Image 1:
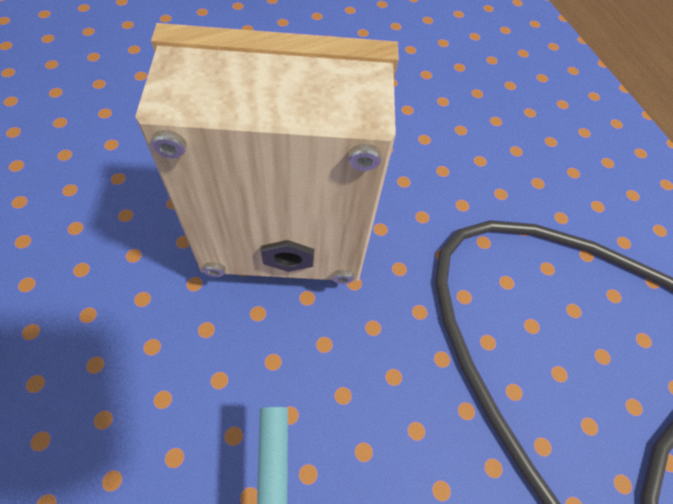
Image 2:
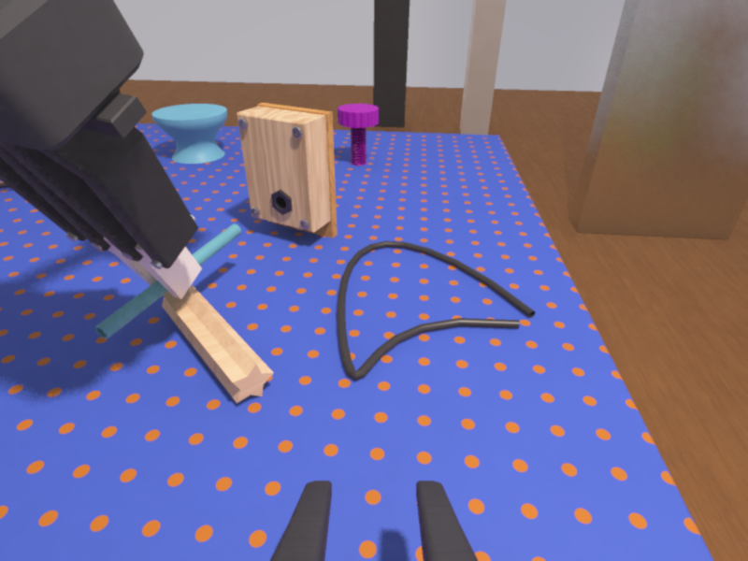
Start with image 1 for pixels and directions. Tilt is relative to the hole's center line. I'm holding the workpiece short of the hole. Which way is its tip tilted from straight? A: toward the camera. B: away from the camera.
A

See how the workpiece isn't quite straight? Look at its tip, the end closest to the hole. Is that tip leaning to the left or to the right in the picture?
Left
